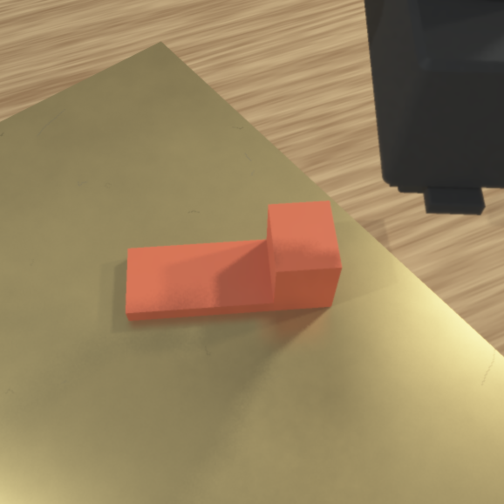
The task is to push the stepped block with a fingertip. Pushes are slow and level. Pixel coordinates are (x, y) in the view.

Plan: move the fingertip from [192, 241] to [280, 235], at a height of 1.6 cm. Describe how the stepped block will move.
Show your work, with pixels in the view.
In the view, it goes mostly right.
The center of mass is at [264, 264].
The push's line passes above the center of mass.
Pushing right, above the center of mass, turns it clockwise.
Answer: It slides, and turns clockwise by about 5° (seen from above).
